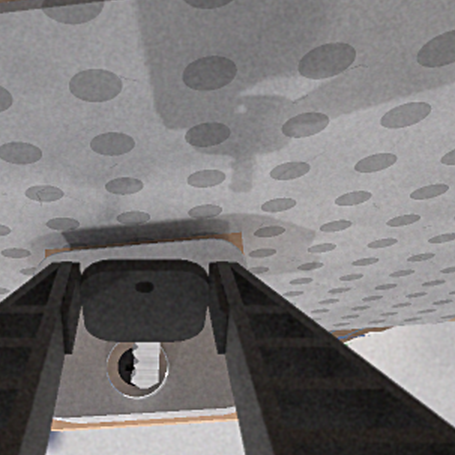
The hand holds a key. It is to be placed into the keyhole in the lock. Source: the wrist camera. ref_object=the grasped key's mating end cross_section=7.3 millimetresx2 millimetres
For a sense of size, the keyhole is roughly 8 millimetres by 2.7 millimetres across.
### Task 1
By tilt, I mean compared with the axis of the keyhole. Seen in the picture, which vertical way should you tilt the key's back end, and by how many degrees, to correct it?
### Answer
Down, 21°
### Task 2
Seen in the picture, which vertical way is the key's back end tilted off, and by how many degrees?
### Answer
Up, 21°
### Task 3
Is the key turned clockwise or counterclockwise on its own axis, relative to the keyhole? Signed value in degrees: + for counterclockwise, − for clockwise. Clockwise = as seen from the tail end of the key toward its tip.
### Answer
-2
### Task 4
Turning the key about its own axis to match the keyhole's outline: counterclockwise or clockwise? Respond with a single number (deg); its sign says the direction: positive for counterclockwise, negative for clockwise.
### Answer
2
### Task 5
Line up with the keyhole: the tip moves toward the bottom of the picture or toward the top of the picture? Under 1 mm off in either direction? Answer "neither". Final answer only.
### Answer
Up
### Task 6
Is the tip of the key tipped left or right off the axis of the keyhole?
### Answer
Left
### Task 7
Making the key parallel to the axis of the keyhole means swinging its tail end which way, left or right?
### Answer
Left
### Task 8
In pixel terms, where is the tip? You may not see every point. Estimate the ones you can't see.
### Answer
(144, 384)
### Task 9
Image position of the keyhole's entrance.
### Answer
(136, 366)
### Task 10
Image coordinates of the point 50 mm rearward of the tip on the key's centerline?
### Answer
(144, 266)
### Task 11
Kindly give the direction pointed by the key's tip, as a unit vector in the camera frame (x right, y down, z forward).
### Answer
[0.00, 0.60, 0.80]
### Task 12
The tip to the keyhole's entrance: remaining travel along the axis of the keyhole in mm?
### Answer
Unclear from nearly end-on: roughly 27 to 47 mm. A look from the side would help.
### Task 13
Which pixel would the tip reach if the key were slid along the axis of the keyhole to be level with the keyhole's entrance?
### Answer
(156, 396)
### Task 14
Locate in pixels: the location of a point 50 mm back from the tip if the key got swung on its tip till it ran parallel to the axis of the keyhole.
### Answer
(115, 356)
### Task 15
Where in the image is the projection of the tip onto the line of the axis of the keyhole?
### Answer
(119, 347)
